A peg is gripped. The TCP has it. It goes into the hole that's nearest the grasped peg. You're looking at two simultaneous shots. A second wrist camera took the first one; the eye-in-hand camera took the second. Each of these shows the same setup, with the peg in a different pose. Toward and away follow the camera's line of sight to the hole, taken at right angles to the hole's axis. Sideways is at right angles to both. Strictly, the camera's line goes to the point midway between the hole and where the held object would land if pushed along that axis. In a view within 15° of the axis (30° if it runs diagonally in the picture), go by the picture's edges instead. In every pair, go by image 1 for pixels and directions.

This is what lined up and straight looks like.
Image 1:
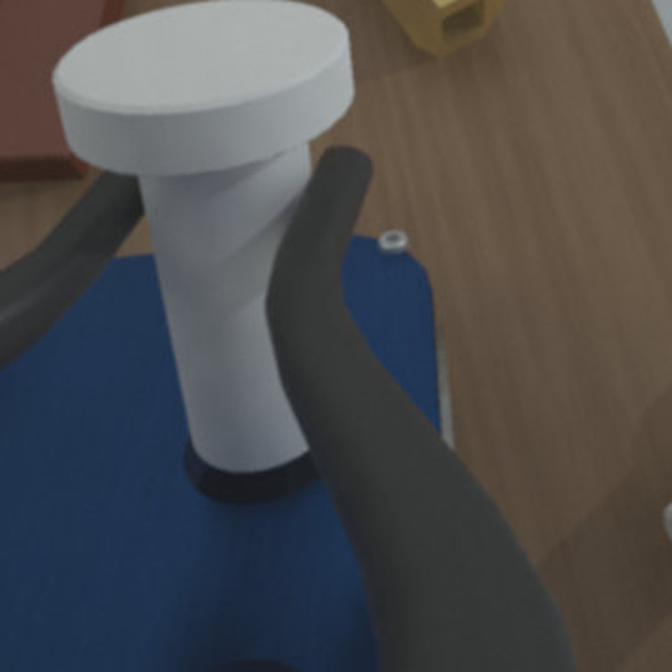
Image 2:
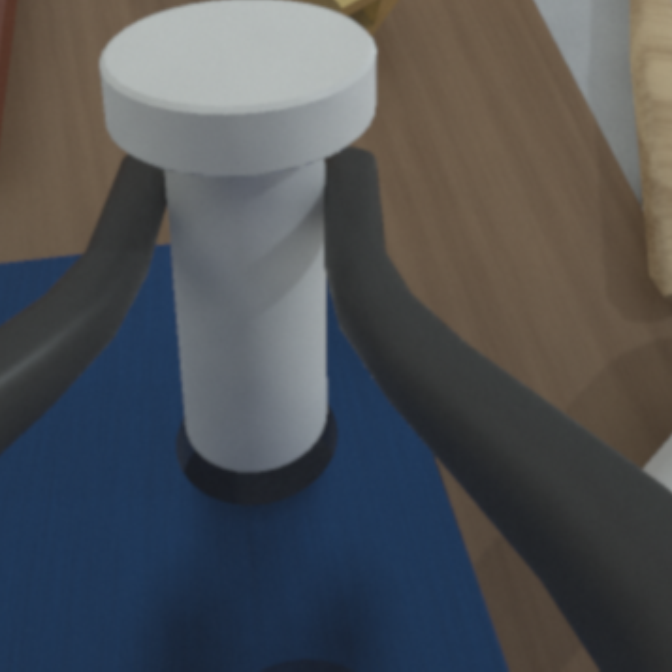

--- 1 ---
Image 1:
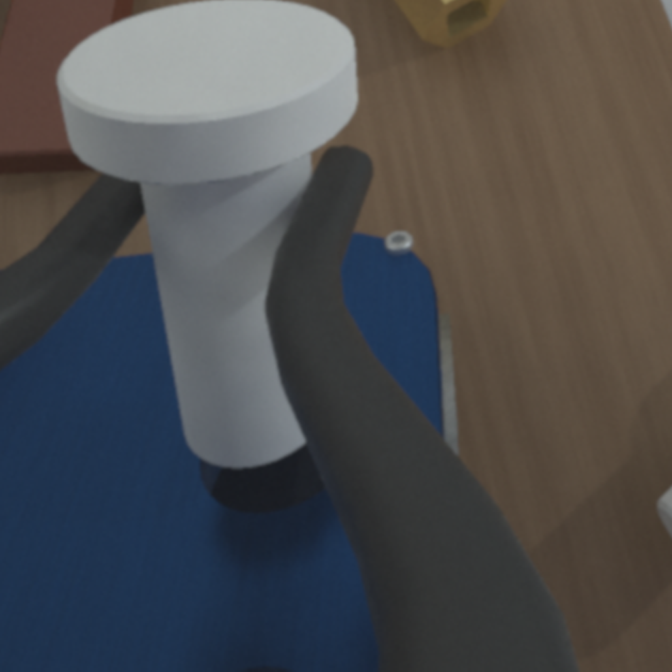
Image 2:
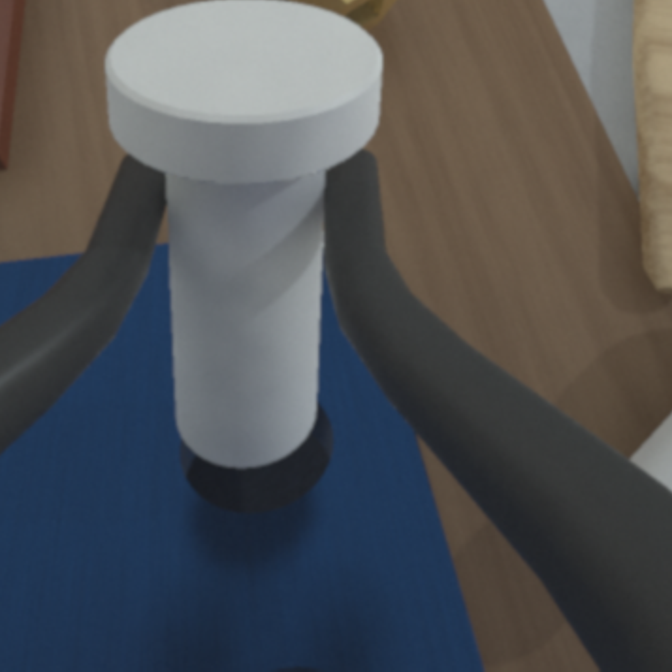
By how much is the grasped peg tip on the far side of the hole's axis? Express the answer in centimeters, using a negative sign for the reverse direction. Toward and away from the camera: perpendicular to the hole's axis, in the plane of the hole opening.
-0.19

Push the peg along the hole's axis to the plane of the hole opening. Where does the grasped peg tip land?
(269, 459)

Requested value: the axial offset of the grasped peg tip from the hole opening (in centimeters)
0.78

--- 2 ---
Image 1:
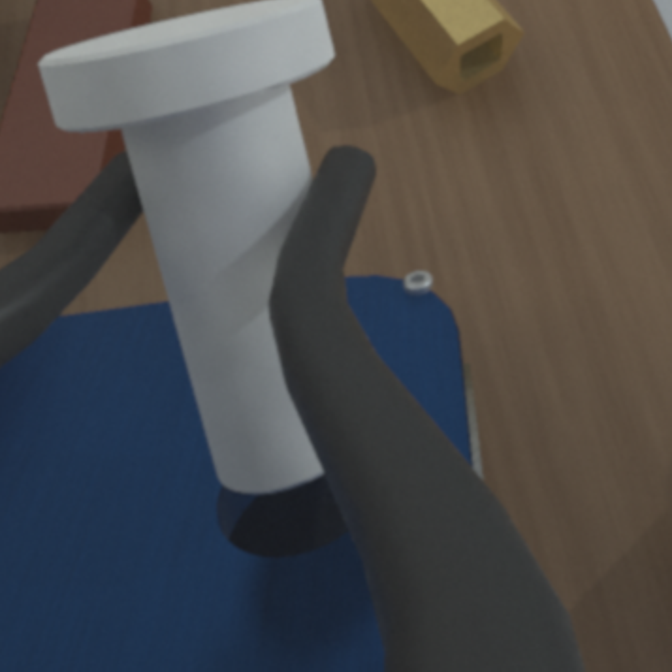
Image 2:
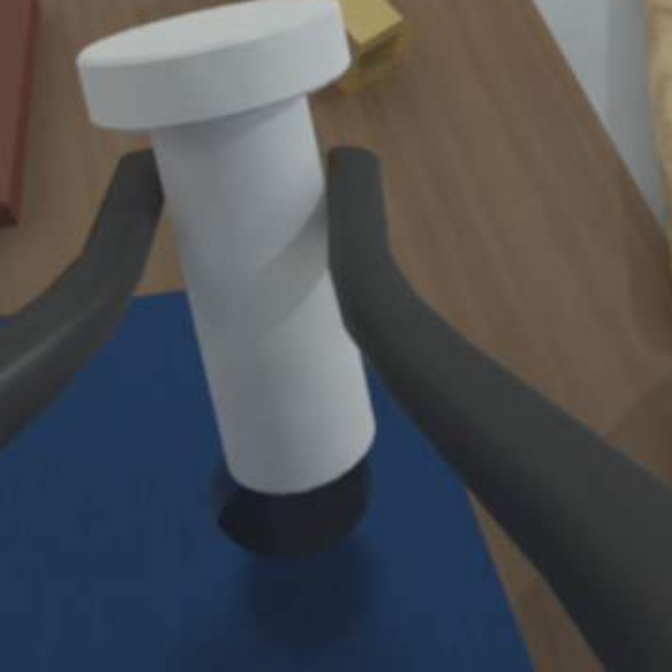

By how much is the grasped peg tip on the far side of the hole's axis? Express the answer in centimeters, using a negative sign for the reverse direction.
-0.46

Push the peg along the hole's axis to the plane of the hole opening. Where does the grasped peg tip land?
(309, 514)

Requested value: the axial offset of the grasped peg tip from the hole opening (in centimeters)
0.97

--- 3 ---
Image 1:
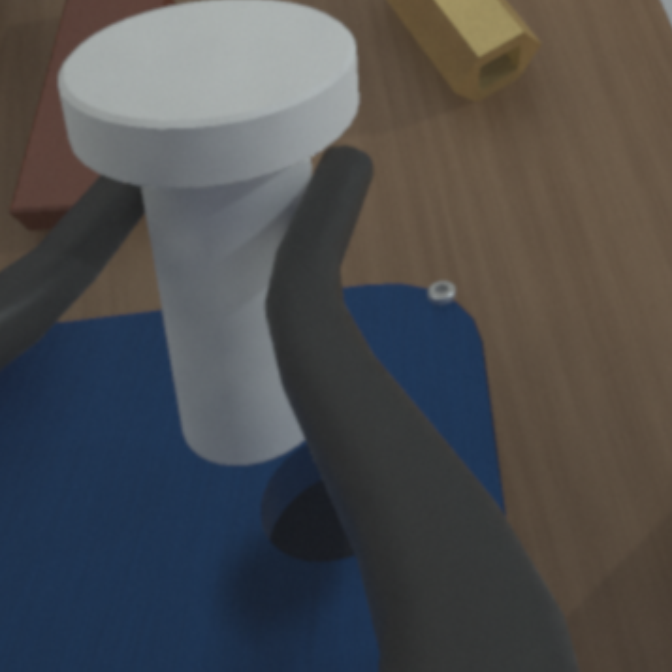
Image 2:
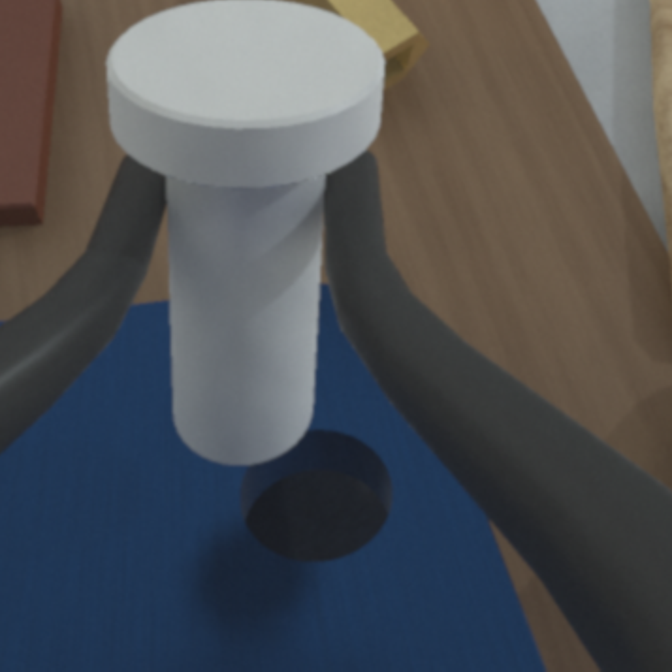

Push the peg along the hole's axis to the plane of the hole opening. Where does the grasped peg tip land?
(271, 492)

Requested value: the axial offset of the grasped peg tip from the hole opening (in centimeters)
1.31
